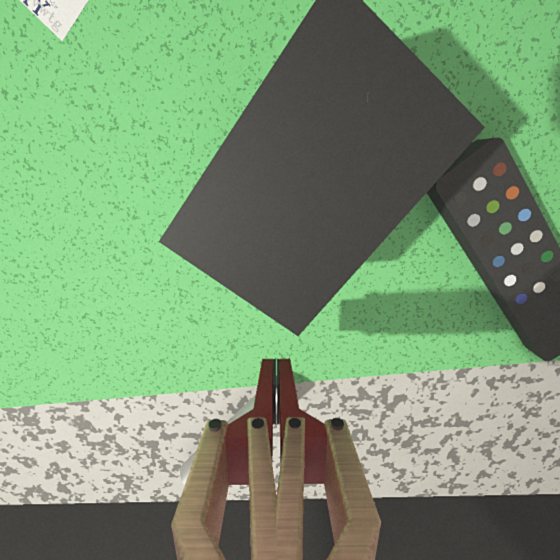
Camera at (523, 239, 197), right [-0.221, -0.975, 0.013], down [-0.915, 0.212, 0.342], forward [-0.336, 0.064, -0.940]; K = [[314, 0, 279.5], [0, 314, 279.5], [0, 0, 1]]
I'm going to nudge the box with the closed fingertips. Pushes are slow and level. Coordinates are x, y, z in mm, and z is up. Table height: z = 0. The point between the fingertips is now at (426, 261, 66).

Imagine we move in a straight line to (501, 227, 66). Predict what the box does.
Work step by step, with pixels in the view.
The push goes from (276, 377) to (315, 215).
In the view, it goes mostly up.
The center of mass is at (302, 181). Projected to the push's height, it's at (306, 184).
The push's line passes right of the center of mass.
Pushing up, right of the center of mass, turns it counterclockwise.
Answer: It slides, and turns counterclockwise by about 10° (seen from above).
